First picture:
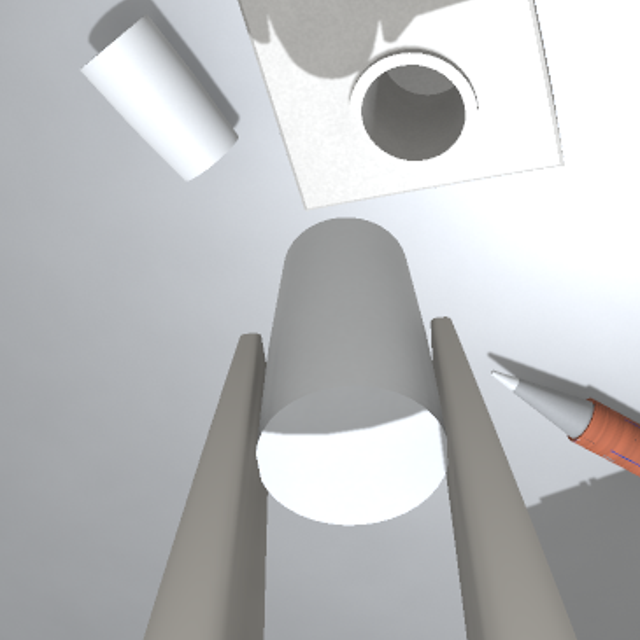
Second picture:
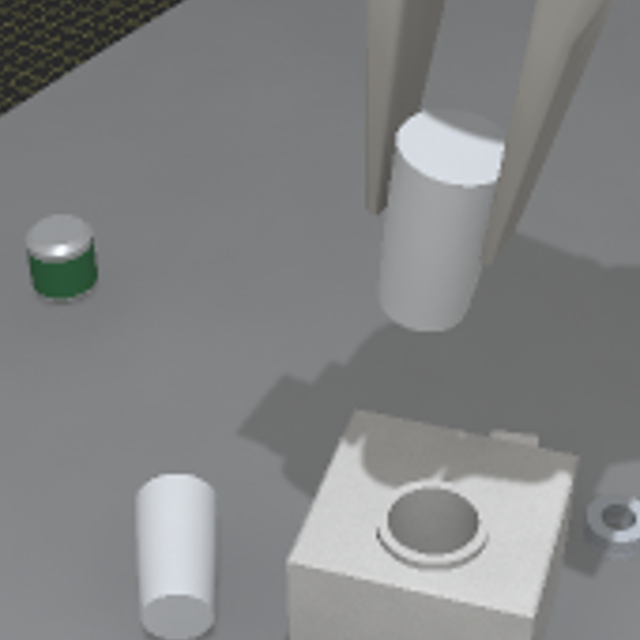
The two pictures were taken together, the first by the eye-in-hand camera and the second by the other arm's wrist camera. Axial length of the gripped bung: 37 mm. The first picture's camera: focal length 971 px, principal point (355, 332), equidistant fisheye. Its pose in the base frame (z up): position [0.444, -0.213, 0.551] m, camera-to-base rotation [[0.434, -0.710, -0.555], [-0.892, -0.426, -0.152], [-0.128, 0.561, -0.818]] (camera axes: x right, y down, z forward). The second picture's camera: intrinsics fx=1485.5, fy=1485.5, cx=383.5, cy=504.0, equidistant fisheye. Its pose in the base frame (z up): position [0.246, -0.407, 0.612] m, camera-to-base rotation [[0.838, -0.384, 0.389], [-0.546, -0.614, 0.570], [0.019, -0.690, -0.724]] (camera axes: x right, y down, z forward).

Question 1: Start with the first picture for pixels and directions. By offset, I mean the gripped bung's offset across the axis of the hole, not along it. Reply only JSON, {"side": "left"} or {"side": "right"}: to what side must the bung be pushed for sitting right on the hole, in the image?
{"side": "right"}
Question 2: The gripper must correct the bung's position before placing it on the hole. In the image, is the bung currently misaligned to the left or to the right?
To the left
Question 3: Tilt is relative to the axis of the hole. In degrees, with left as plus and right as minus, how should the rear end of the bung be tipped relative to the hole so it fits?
+9°
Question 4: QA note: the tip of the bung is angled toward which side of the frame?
Left
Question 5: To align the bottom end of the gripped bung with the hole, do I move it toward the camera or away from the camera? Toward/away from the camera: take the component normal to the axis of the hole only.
Toward
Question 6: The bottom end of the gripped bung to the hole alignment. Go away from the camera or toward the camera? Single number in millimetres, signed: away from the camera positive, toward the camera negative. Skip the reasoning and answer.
-1.5
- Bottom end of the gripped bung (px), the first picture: (345, 271)
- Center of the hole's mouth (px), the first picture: (413, 113)
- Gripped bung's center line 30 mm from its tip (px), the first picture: (350, 414)
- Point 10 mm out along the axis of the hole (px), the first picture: (409, 133)
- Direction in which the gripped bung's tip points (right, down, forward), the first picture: [-0.03, -0.59, 0.81]
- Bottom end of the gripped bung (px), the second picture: (422, 299)
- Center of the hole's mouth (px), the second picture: (433, 520)
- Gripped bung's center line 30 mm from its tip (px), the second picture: (449, 178)
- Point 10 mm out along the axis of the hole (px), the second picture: (435, 488)
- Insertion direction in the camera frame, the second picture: [-0.02, 0.69, 0.72]
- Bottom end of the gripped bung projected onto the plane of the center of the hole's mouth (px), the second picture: (412, 513)
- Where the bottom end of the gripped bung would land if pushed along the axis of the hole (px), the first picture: (387, 115)
